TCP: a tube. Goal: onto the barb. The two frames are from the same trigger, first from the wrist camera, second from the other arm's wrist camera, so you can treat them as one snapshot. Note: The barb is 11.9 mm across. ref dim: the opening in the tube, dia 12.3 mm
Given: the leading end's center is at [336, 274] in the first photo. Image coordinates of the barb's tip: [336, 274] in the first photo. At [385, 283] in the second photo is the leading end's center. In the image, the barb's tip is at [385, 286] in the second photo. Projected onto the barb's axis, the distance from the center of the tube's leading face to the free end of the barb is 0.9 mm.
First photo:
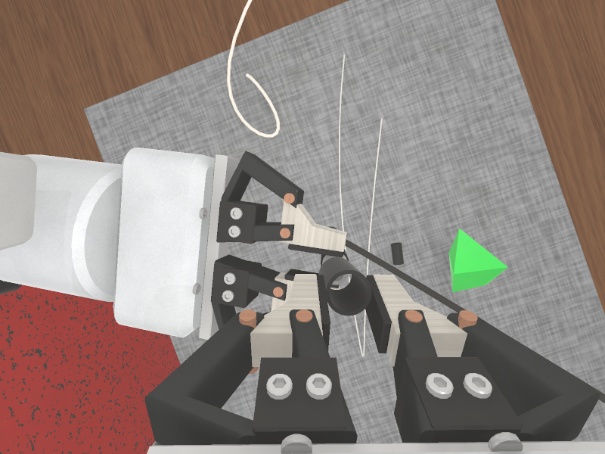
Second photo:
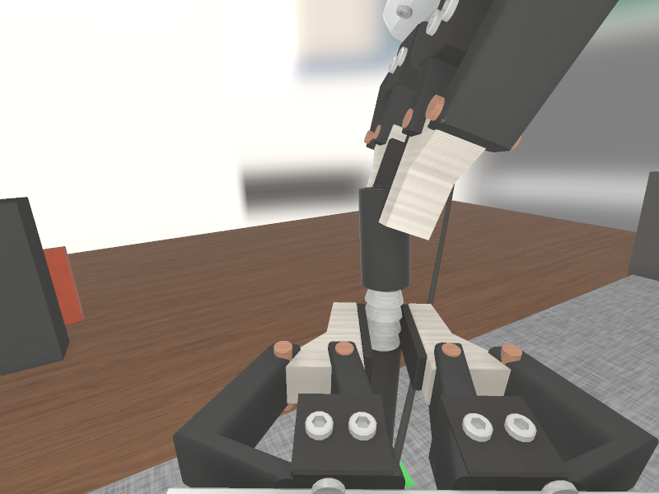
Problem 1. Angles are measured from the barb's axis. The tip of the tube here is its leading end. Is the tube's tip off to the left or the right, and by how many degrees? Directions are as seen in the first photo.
The left, 5.3°
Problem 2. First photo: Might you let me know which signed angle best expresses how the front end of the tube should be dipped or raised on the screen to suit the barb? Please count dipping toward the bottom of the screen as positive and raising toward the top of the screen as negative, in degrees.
-3.5°
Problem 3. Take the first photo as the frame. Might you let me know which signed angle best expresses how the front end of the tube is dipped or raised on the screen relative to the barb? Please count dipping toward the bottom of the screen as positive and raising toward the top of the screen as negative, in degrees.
+3.5°
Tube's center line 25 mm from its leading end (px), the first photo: [346, 290]
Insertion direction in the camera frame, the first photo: [0.06, -0.11, 0.99]
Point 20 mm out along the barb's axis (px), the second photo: [389, 222]
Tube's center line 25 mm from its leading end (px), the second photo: [384, 200]
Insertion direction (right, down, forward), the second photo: [-0.02, 0.96, 0.29]
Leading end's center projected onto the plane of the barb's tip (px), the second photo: [385, 286]
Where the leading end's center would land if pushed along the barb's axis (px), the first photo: [336, 274]
